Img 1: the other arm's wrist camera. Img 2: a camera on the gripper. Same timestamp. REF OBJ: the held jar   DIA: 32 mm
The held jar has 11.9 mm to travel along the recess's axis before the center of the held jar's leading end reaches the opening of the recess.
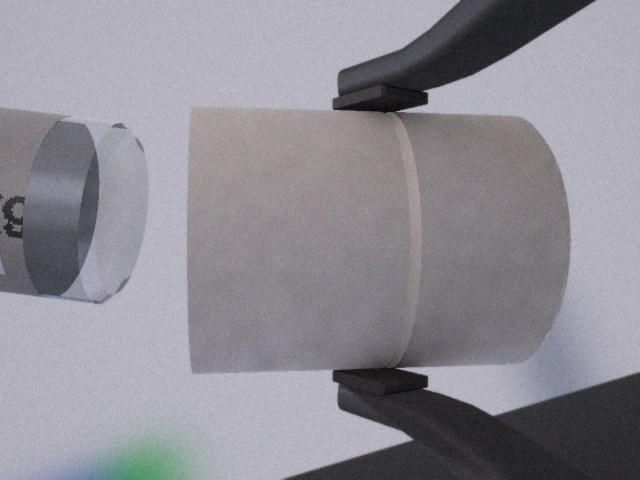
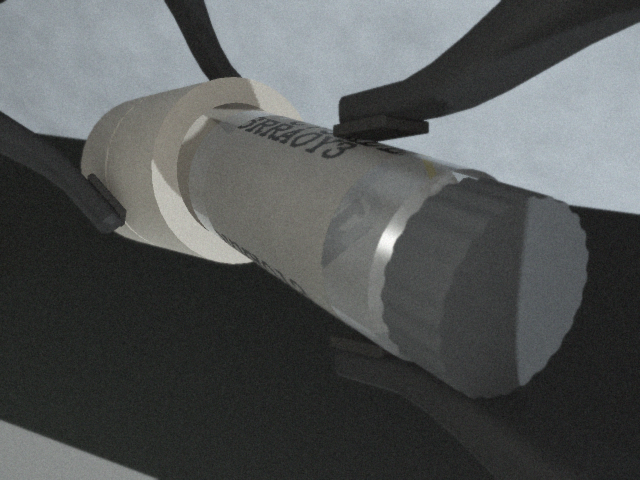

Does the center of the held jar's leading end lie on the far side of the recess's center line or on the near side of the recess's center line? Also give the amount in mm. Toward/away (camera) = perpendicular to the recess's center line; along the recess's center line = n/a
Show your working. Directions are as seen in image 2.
Image 2: leading end at (248,177), recess at (240,171)
Image 1: leading end at (125,215), recess at (193,240)
Let g be the gap along the axis, d the offset away from image 2's camera, and s the offset downward in image 2
s ≈ 1.2 mm
In image 2 it looks 1.8 mm out along the axis: 0.48 g + 0.88 d - 0.01 s = 1.8
In image 1 it looks 11.9 mm out along the axis: 1.0 g - 0.02 d - 0.03 s = 11.9
Solving: g = 11.8 mm, d = -4.4 mm
Answer: near side, 4.4 mm
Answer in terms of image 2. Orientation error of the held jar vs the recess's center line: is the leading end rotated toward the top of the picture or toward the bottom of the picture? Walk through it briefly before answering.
Leading end at (248,177)
50 mm back along its center line: (377,236)
If it were straight, that would be at (386,180)
The difference has a component of 56.1 px toward the bottom of the picture
At about 5.61 px/mm, that's 56.1 / 5.61 = 10.0 mm
Its rear end leans asin(10.0 / 50) = 12° that way, so its leading end points toward the top of the picture
Answer: up
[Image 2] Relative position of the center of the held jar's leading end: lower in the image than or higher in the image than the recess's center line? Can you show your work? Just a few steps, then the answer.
Leading end at (248,177), recess at (240,171)
Gap along the axis ≈ 11.9 mm
Pushed straight in, it lands at (225,176)
Its miss has a component of 4.9 px toward the bottom of the picture
Scale that way ≈ 3.93 px/mm
Offset = 4.9 / 3.93 = 1.2 mm
Answer: lower
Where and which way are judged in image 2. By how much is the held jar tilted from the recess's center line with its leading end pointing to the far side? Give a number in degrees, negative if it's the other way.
1
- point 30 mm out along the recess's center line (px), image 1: (19,240)
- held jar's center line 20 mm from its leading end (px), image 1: (13,201)
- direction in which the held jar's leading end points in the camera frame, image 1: [0.99, 0.13, -0.01]
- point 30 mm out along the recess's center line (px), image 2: (306,172)
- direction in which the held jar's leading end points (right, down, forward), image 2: [-0.55, -0.29, 0.79]
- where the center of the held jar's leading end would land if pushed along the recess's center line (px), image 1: (193,215)
